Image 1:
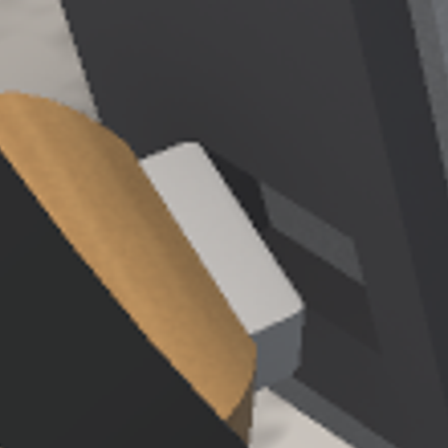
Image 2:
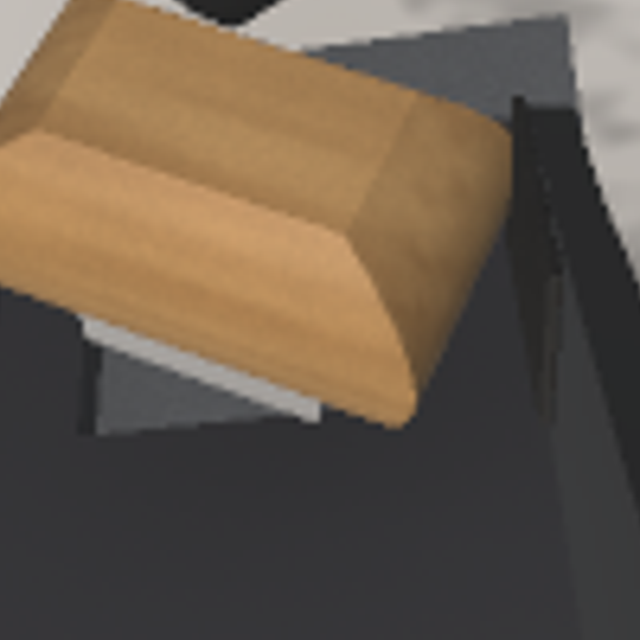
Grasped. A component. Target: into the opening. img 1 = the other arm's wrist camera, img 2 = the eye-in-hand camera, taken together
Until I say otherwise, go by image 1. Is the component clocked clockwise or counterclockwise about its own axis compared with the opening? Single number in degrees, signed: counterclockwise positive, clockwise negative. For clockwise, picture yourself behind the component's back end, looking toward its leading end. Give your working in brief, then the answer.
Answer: Across its leading end, its midline runs from (198, 176) to (301, 335)
Matched to the opening, that would run from (202, 203) to (299, 310)
So it's rolled about 23° clockwise
Answer: -23
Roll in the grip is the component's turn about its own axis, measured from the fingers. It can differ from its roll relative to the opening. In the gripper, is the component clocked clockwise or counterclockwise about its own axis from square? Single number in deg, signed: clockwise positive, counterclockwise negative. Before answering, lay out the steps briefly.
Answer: Across its leading end, its midline runs from (198, 176) to (301, 335)
Square in the fingers, that would run from (202, 203) to (298, 309)
So it's rolled about 24° clockwise
Answer: 24
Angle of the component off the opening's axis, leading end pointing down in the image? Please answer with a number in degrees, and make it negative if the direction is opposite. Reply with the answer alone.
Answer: 10
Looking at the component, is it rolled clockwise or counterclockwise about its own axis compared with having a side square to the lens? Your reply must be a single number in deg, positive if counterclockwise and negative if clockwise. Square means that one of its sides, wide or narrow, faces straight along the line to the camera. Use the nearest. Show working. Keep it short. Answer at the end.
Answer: Across its leading end, its midline runs from (198, 176) to (301, 335)
Square to the camera, that would run from (204, 161) to (294, 348)
So it's rolled about 26° counterclockwise
Answer: 26
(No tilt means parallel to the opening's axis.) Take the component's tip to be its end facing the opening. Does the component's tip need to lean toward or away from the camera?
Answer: It needs to lean away from the camera.
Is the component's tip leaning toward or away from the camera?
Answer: It's leaning toward the camera.
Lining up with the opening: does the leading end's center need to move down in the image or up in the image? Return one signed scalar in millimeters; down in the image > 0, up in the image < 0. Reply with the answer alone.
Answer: 1.5
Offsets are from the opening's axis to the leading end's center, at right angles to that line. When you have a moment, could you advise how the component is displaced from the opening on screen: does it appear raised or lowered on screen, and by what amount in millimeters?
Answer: Raised, 1.5 mm
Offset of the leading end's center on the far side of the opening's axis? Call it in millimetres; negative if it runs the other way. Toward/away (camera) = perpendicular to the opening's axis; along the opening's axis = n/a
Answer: 1.3
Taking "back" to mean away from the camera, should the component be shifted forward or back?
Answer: forward
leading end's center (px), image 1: (249, 255)
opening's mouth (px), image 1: (287, 247)
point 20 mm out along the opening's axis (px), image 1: (122, 358)
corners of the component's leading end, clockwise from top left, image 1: (199, 143), (304, 305), (298, 365), (197, 208)
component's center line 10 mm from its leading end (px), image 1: (155, 296)
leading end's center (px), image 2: (231, 323)
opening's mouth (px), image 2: (217, 347)
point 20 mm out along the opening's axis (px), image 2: (165, 199)
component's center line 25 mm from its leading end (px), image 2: (228, 139)
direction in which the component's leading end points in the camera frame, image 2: [0.02, 0.62, 0.78]
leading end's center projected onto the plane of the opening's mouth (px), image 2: (239, 346)
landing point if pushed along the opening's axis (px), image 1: (275, 238)
